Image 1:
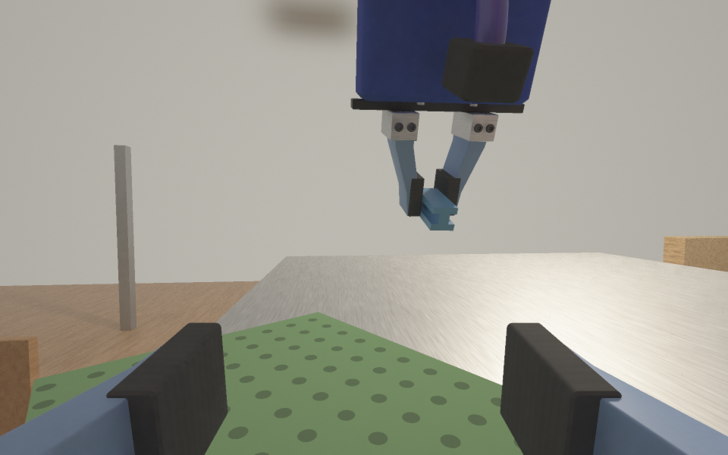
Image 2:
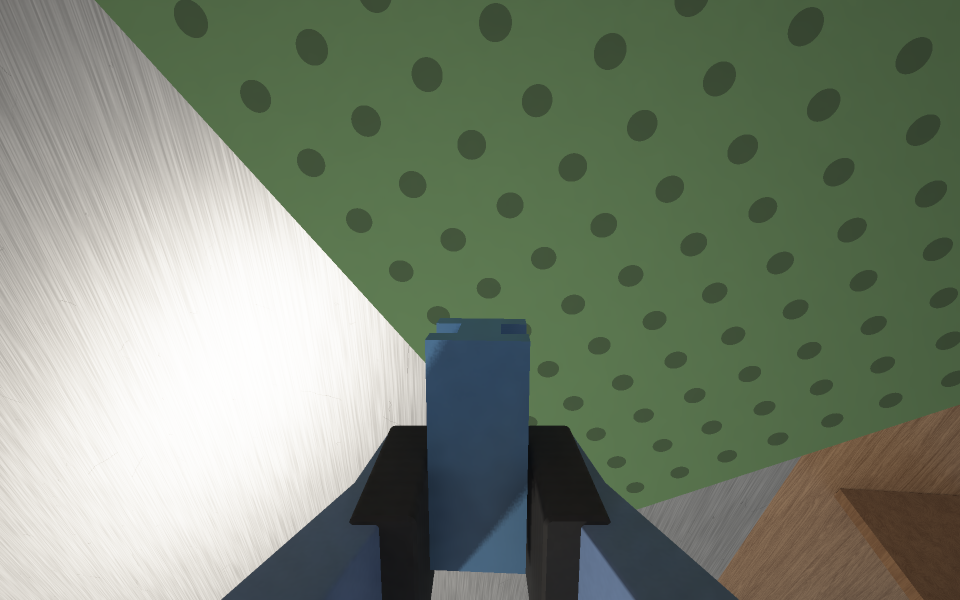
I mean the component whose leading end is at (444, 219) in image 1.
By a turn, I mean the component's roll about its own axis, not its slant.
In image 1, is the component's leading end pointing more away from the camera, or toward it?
toward
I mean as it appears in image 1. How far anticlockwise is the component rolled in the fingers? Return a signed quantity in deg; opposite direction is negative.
-3
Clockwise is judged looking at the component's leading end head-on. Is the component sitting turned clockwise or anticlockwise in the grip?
clockwise
